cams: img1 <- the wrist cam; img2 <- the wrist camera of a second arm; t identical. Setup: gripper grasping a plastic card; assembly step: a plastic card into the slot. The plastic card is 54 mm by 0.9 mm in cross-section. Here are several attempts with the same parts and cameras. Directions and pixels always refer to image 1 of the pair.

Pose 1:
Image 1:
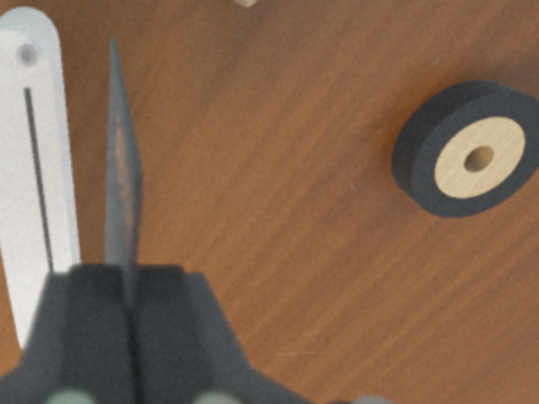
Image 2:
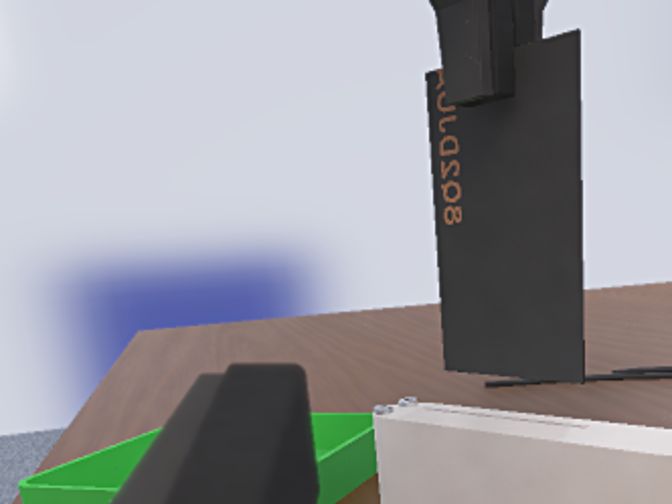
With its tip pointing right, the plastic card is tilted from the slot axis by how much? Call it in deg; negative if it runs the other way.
0
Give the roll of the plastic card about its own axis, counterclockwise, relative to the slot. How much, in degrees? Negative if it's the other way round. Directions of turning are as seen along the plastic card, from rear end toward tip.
-5
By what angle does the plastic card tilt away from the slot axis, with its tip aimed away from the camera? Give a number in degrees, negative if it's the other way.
0
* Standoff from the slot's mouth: 6.9 mm

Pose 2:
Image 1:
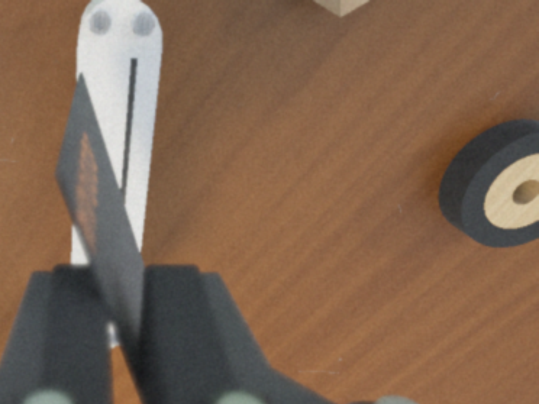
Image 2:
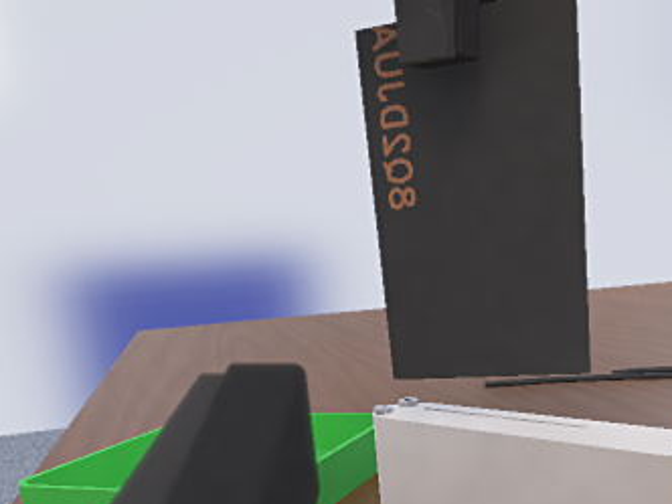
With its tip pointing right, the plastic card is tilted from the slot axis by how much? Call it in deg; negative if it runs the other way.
1
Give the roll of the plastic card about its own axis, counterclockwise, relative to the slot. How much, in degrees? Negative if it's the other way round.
22
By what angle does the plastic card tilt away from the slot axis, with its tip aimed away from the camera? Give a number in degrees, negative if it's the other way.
1
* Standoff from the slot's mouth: 11.6 mm
